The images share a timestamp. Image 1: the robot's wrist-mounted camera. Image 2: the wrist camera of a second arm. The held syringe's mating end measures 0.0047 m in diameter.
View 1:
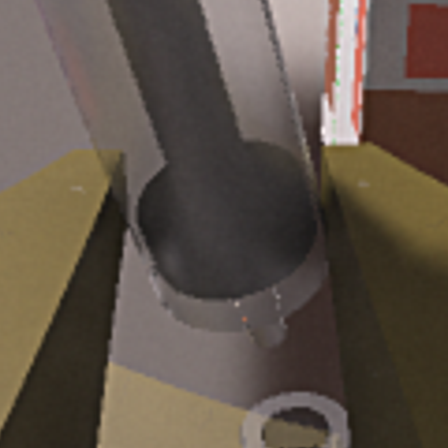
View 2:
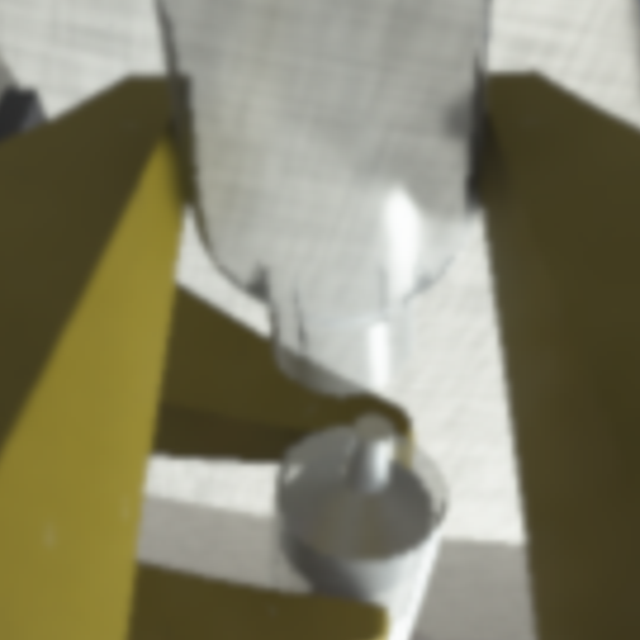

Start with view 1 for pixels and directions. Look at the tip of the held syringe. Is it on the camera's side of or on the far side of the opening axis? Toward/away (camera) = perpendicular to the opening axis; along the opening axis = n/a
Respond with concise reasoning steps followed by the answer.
View 1: tip at [268, 334], opening at [295, 431]
View 2: tip at [373, 429], opening at [343, 335]
Let g be the gap along the axis, d the offset away from view 1's camera, and s the offset to the right in view 1
s ≈ -1.9 mm
In view 1 it looks 11.0 mm out along the axis: 0.64 g + 0.77 d + 0.01 s = 11.0
In view 2 it looks 2.4 mm across the axis (right is positive): 0.98 d + 0.22 s = 2.4
Solving: g = 13.8 mm, d = 2.9 mm
Final answer: Far side
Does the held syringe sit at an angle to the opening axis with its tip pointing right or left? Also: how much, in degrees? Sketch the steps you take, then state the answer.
Tip at [268, 334]
30 mm back along its center line: [193, 119]
If it were straight, that would be at [242, 94]
The difference has a component of 50.7 px left
At about 11.18 px/mm, that's 50.7 / 11.18 = 4.5 mm
Its tail end leans asin(4.5 / 30) = 9° that way, so its tip points right
Final answer: Right, 9 degrees
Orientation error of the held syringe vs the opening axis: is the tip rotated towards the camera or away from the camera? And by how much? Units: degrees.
Away, 6 degrees
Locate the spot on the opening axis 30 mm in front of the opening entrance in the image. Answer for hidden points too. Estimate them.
[277, 231]
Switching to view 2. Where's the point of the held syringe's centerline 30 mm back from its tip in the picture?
[345, 573]
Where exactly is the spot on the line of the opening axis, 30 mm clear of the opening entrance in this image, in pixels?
[352, 480]
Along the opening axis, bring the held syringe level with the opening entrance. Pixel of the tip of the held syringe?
[371, 356]
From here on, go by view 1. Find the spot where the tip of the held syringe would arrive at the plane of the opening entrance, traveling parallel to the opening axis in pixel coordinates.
[277, 415]
